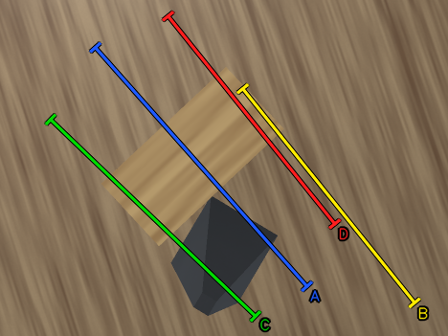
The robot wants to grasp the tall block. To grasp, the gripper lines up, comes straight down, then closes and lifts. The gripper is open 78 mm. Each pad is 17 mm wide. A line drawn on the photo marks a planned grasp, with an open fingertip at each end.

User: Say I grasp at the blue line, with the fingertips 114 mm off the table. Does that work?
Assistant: Yes
